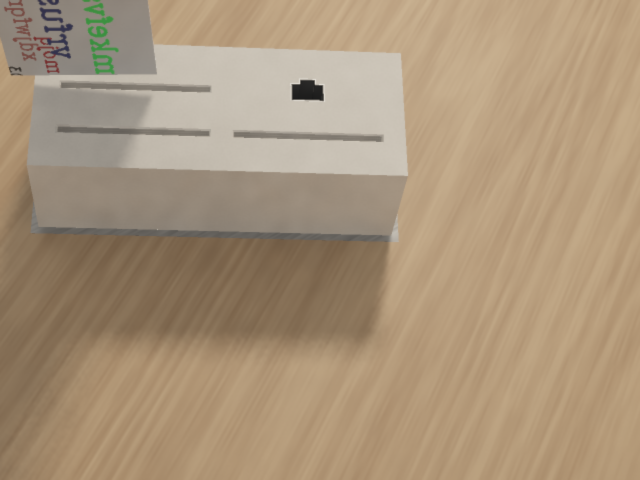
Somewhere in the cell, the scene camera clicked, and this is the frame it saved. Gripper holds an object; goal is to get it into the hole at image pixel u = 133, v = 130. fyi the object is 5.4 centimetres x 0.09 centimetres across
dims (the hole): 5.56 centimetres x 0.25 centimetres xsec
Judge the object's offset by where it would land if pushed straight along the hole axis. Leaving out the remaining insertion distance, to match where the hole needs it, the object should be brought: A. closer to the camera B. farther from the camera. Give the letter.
A
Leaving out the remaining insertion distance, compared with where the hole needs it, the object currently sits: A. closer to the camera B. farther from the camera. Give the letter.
B
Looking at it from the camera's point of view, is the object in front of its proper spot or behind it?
behind
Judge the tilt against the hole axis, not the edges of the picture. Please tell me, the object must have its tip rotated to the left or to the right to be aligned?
To the left.
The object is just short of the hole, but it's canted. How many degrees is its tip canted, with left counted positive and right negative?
-3°
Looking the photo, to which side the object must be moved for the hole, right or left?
Right
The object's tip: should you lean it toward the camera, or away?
away
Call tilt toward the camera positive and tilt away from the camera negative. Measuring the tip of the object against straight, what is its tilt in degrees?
+2°
